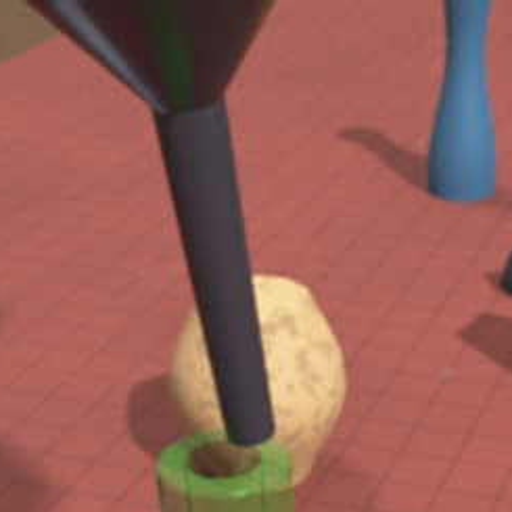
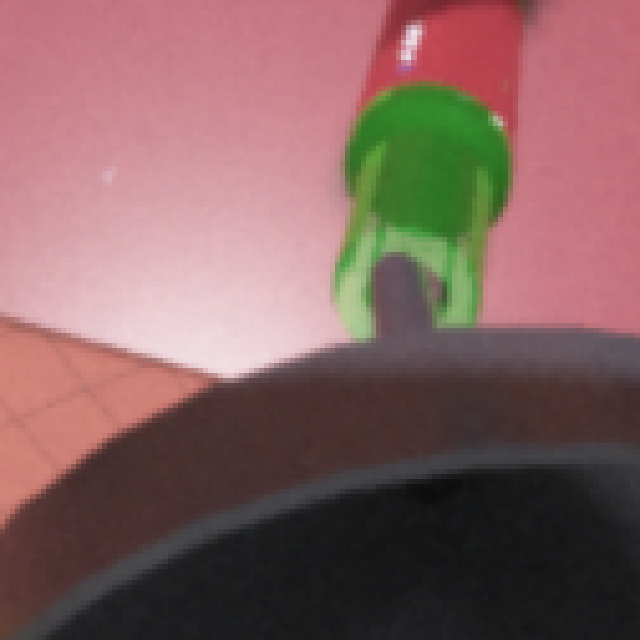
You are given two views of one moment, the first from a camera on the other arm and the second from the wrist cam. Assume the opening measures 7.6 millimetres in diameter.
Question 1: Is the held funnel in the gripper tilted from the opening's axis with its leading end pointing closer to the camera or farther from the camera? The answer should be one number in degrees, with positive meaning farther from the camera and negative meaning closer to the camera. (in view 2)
3
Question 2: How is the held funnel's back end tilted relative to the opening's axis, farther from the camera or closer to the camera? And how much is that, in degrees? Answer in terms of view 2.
3° closer
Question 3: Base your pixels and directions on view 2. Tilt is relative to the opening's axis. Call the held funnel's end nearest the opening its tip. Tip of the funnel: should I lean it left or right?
Right.
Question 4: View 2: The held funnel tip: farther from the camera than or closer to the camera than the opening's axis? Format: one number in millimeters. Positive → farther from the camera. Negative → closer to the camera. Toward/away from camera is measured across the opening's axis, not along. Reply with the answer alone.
-4.0
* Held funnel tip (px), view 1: (250, 431)
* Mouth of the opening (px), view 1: (223, 459)
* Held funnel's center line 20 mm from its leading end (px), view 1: (215, 244)
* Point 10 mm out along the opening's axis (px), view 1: (217, 367)
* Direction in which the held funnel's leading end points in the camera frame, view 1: [0.12, 0.77, 0.63]
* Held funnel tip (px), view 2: (396, 277)
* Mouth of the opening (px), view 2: (406, 297)
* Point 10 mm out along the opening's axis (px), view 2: (397, 349)
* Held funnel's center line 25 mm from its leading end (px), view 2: (422, 419)
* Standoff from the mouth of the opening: 4.6 mm
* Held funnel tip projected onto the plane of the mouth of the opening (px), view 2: (401, 255)
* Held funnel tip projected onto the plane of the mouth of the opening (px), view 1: (253, 473)
